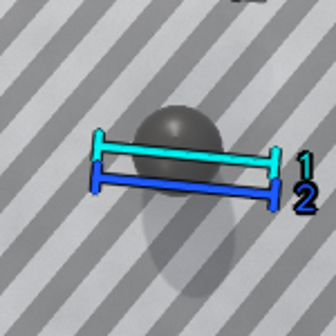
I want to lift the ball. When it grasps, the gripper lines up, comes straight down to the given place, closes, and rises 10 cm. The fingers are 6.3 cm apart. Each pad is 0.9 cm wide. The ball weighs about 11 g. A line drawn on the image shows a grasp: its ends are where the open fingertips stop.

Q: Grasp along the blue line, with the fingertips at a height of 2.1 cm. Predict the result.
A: It slips out as the fingers close.
